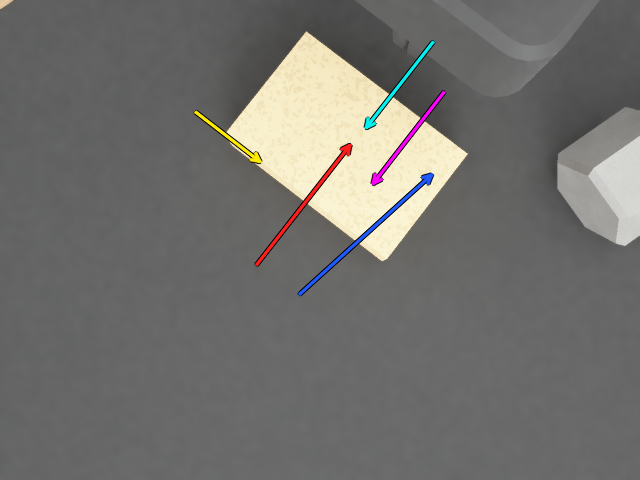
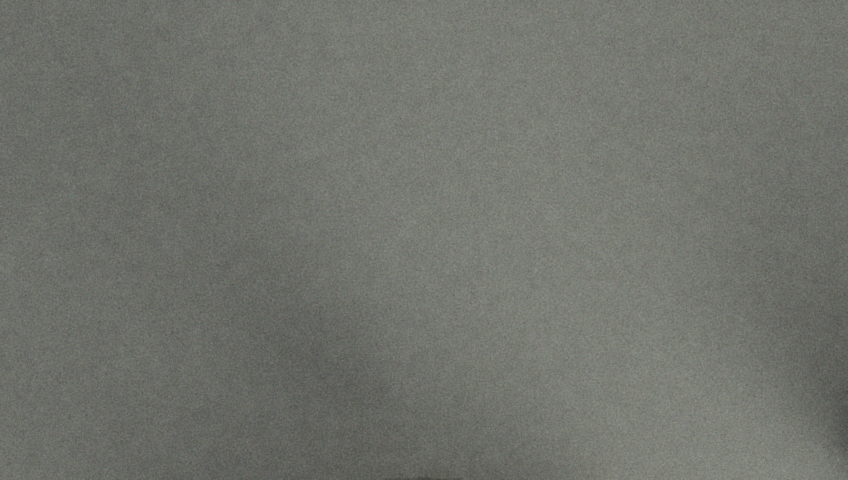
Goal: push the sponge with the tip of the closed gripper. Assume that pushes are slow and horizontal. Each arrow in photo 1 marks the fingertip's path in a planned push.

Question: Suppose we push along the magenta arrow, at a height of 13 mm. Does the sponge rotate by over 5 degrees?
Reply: Yes.
